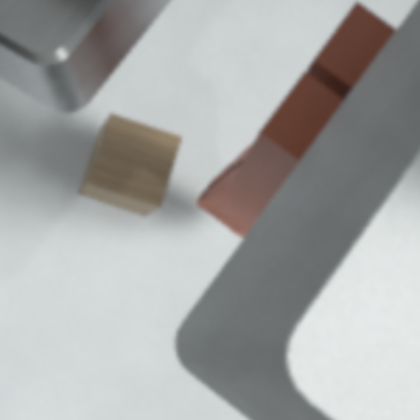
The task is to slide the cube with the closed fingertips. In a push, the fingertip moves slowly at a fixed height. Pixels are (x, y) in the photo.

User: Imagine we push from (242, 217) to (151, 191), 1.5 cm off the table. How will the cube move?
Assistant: It slides, and turns clockwise by about 25° (seen from above).
